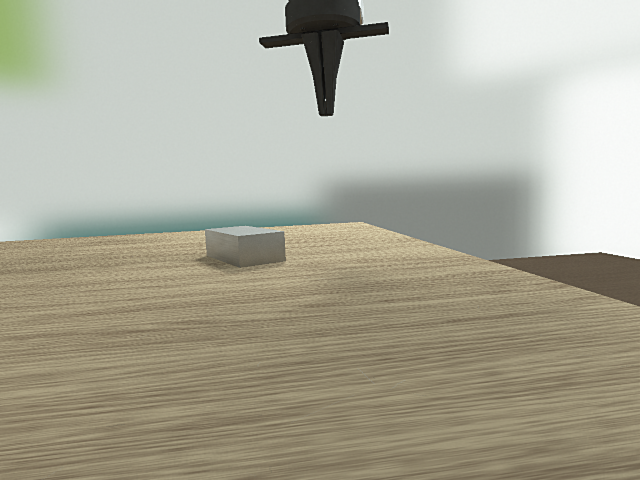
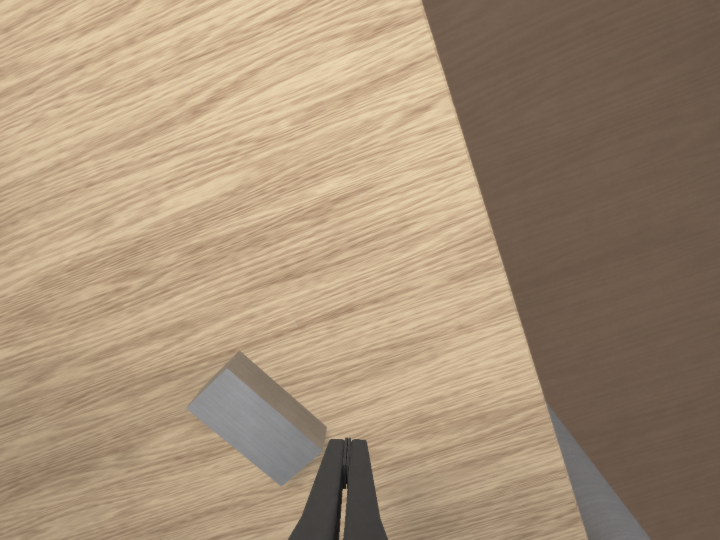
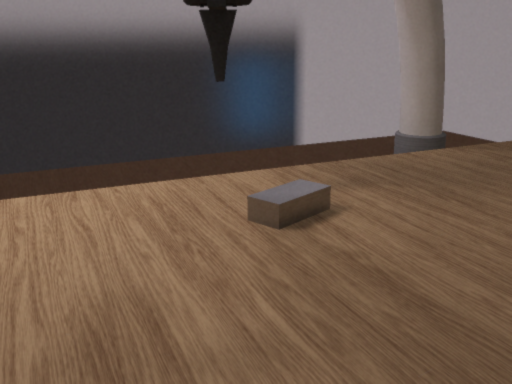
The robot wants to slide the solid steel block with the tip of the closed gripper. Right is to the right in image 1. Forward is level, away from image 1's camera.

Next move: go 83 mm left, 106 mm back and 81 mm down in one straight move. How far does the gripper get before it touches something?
All the way
